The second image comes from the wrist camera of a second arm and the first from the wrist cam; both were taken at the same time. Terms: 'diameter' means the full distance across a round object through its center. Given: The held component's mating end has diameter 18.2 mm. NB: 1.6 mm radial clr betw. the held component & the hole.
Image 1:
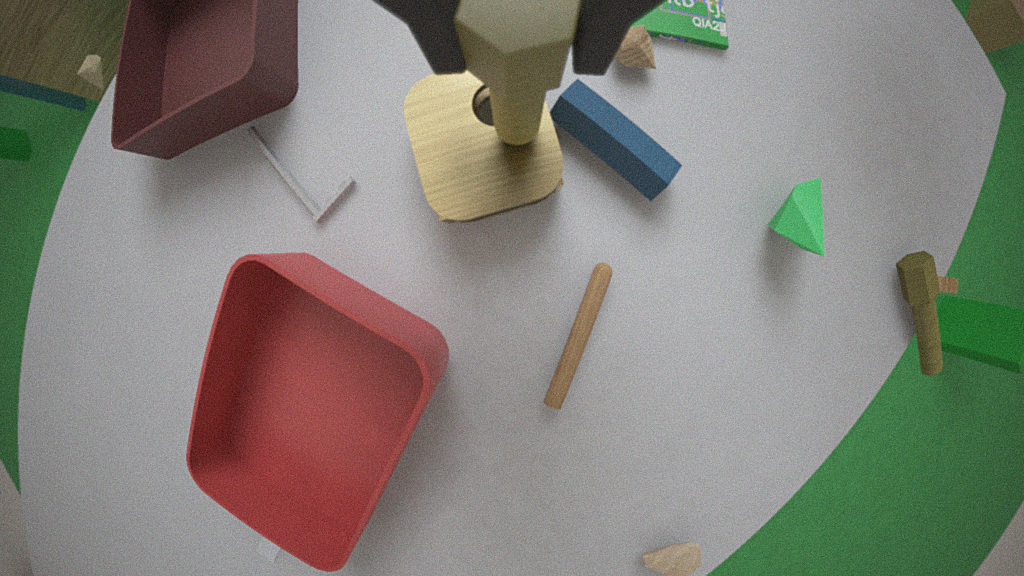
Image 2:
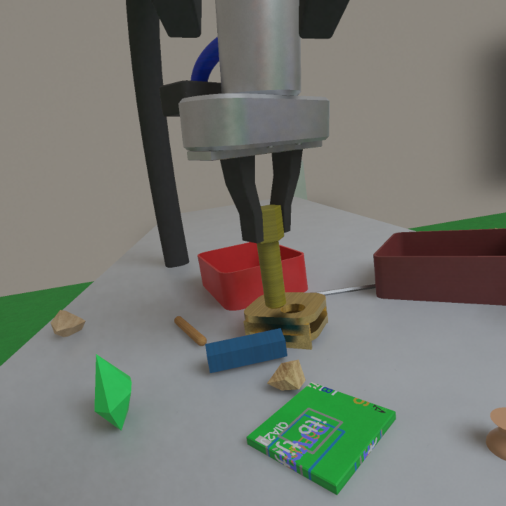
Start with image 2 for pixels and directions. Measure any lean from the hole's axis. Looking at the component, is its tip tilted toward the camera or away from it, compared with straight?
away

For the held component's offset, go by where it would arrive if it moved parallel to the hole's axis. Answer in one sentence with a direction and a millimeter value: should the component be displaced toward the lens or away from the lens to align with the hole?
It should be displaced 0.6 mm toward the lens.

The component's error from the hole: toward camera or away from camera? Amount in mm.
Away from camera, 0.6 mm.

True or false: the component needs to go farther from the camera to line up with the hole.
False

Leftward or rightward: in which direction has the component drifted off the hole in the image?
Leftward

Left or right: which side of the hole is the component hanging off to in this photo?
left

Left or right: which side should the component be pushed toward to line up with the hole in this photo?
right
